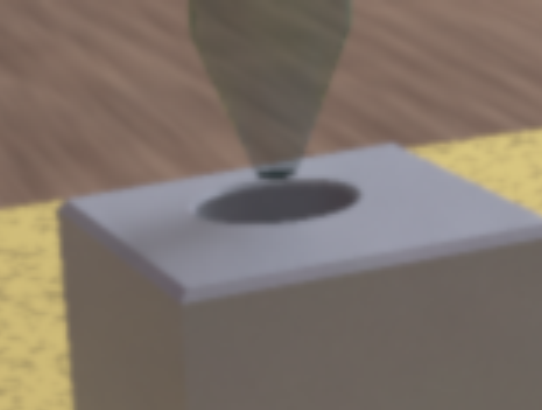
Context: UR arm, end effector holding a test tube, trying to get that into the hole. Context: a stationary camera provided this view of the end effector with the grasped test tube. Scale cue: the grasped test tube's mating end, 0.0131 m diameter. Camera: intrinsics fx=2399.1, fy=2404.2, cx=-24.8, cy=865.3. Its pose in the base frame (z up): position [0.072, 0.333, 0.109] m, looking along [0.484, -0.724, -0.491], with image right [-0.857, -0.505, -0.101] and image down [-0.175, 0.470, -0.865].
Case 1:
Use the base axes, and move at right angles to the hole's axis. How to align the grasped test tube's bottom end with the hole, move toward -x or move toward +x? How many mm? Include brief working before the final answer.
Move to the right ≈ -0.2 mm, along [-0.91, -0.42, 0.00]
Move away from the viewer ≈ 0.1 mm, along [0.42, -0.91, 0.00]
x: -0.2 × -0.91 + 0.1 × 0.42 = 0.2 mm
Final answer: +x, 0.2 mm
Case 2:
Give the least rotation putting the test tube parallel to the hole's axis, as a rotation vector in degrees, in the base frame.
[0, 0, 0]
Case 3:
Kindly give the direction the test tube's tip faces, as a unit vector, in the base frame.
[0.00, 0.00, -1.00]
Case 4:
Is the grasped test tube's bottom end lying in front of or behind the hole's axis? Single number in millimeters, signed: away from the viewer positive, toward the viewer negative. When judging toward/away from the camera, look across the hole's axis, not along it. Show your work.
Tip at (276, 174), hole at (275, 200)
Gap along the axis ≈ 2.2 mm
Pushed straight in, it lands at (277, 200)
Its miss has a component of 0.2 px toward the viewer
Scale that way ≈ 3.12 px/mm
Offset = 0.2 / 3.12 = 0.1 mm
Final answer: -0.1
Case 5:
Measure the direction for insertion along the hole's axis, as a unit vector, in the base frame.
[0.00, 0.00, -1.00]
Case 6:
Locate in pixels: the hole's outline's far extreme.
(274, 180)
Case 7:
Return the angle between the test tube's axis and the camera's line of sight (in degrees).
76 deg
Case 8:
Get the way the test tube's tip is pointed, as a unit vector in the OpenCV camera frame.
[0.10, 0.87, 0.49]
